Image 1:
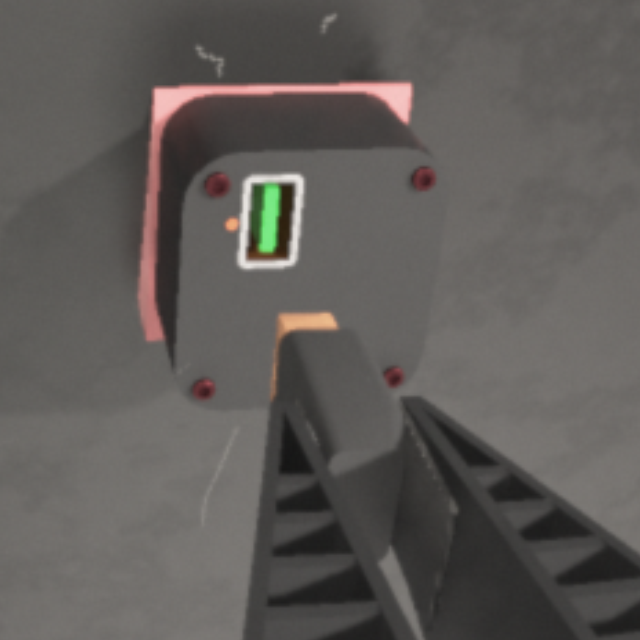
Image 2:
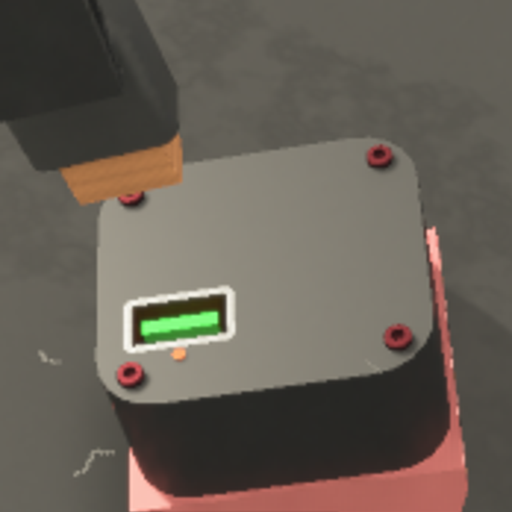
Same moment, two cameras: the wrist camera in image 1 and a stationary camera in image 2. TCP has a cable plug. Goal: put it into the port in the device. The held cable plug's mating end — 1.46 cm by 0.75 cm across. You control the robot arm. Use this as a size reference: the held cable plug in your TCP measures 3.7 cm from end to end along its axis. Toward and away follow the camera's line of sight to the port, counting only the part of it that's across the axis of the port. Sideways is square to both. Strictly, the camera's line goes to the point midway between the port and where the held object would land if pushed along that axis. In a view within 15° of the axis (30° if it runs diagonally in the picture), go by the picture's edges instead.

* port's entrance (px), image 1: (270,222)
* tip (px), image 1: (299,360)
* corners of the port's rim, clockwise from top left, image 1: (251,182), (297,180), (289,260), (244,262)
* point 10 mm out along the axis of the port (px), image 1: (284,250)
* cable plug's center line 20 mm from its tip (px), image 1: (330,434)
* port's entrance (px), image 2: (178,319)
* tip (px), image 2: (131,173)
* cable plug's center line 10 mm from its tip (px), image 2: (106,127)
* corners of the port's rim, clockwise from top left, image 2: (131,306), (226,292), (227,333), (131,347)
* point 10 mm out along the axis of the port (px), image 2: (164,279)
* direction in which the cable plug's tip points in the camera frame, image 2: [0.29, 0.51, 0.81]
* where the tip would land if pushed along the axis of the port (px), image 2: (190,341)
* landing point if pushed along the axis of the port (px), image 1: (244,232)
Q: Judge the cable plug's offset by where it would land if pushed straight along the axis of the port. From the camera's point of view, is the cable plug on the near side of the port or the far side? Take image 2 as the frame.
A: The near side.
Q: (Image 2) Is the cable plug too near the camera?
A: Yes
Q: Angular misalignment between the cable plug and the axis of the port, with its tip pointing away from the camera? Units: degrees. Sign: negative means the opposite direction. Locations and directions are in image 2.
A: 1.6
